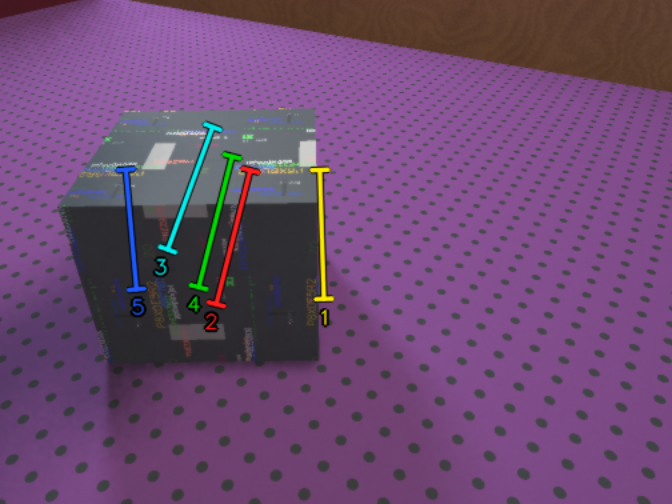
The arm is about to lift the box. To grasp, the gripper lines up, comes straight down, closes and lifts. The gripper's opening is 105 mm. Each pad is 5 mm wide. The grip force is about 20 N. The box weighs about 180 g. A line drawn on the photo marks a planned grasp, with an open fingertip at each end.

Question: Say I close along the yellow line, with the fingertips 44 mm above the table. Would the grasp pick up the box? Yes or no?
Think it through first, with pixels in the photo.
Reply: Open fingertips: (319, 169) and (323, 298)
Way in: clear.
The fingers overlap it by 42 mm from their tips.
Width at the pads: 86 mm
Once gripped, the pads press on it head-on.
Weight: about 180 g
Center of mass: (216, 229), 48 mm horizontally from the middle of where it's gripped
The pads can hold that.
Answer: Yes
